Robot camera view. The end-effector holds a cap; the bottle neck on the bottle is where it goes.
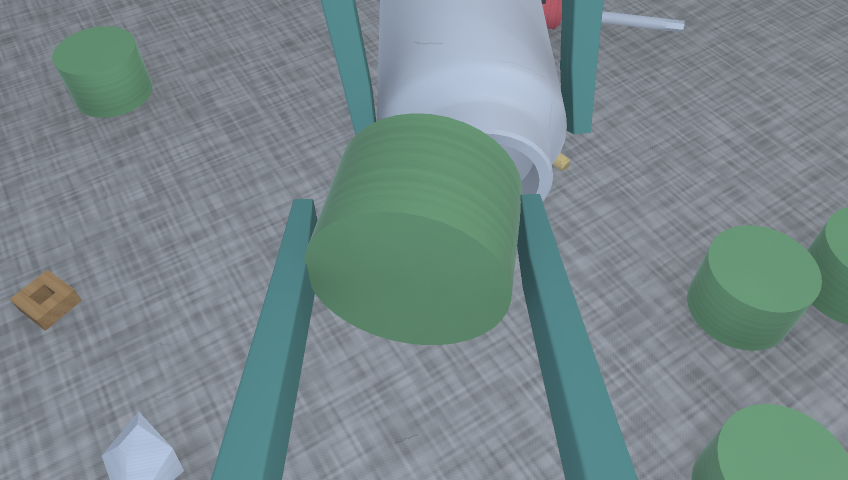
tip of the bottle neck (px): (475, 187)
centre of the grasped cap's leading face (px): (429, 187)
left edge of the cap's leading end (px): (341, 181)
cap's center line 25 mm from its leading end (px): (409, 273)
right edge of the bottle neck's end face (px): (550, 182)
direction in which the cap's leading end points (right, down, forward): [0.17, -0.74, 0.66]
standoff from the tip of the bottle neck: 7 mm
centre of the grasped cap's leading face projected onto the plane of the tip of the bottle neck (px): (429, 163)
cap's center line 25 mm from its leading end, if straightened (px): (433, 280)
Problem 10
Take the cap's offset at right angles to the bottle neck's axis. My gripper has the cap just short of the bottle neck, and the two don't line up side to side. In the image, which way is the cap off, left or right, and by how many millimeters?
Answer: Left, 11 mm
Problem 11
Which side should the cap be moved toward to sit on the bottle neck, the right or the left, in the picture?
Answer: right
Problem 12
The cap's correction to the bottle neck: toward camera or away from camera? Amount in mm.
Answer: Away from camera, 9 mm.
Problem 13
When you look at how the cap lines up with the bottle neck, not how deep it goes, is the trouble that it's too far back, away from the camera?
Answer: No
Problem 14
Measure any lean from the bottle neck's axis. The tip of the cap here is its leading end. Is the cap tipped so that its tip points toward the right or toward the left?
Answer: Its tip points toward the right.
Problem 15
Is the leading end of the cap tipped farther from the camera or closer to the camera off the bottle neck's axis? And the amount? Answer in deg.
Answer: farther, 5.6°
